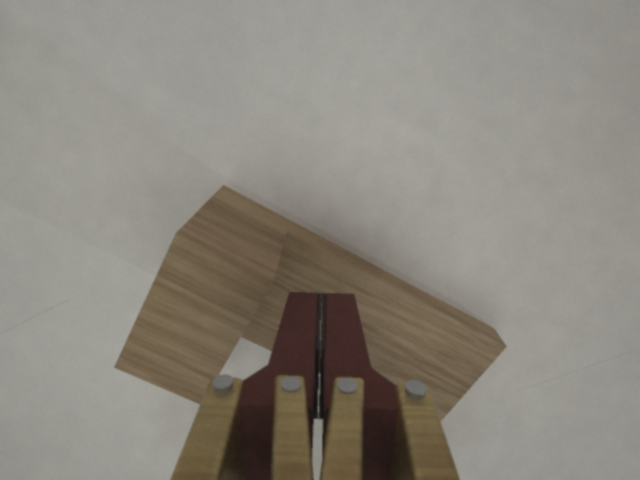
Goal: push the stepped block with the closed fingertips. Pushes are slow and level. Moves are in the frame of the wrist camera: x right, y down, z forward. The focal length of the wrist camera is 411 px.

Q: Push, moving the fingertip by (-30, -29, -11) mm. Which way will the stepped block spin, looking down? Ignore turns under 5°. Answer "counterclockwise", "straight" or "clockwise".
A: counterclockwise
